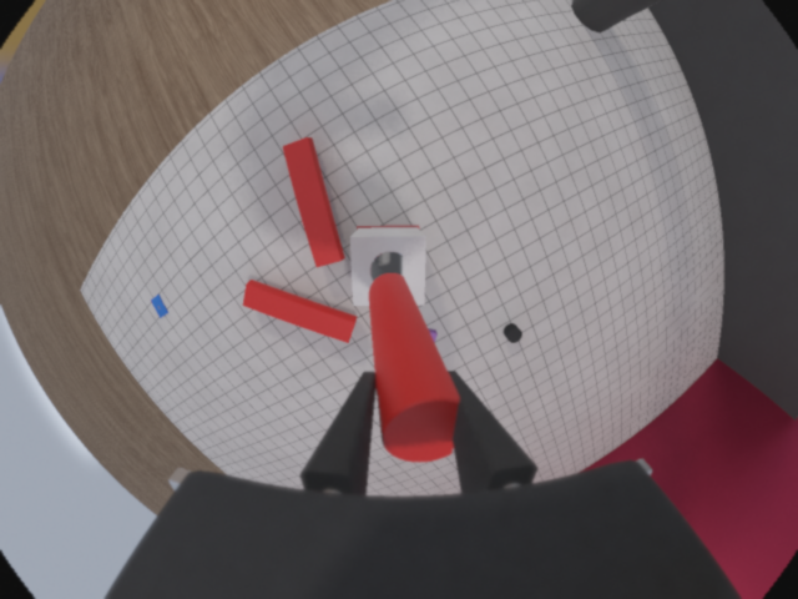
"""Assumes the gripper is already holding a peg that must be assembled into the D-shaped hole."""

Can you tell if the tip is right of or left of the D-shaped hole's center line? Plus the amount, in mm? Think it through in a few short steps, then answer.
Tip at (390, 294), D-shaped hole at (390, 271)
Gap along the axis ≈ 40.9 mm
Pushed straight in, it lands at (390, 279)
Its miss has a component of 0.5 px left
Scale that way ≈ 1.15 px/mm
Offset = 0.5 / 1.15 = 0.4 mm
Final answer: 0.4 mm left
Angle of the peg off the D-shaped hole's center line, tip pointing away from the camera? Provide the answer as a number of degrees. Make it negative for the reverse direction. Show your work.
If it were straight, the peg would be seen about 19° from end-on
It's seen about 21° from end-on
Its tail end leans 21 - 19 = 2° away from the camera, so its tip points towards the camera
Final answer: -2
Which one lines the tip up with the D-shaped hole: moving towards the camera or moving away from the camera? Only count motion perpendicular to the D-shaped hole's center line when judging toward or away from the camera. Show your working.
Tip at (390, 294), D-shaped hole at (390, 271)
Gap along the axis ≈ 40.9 mm
Pushed straight in, it lands at (390, 279)
Its miss has a component of 7.5 px away from the camera
Scale that way ≈ 1.11 px/mm
Offset = 7.5 / 1.11 = 6.8 mm
Final answer: towards
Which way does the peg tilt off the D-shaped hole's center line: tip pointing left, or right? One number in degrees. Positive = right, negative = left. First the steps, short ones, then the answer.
Tip at (390, 294)
50 mm back along its center line: (399, 324)
If it were straight, that would be at (391, 322)
The difference has a component of 7.3 px right
At about 1.71 px/mm, that's 7.3 / 1.71 = 4.3 mm
Its tail end leans asin(4.3 / 50) = 5° that way, so its tip points left
Final answer: -5
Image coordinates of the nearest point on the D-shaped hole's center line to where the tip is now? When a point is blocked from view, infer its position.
(391, 285)
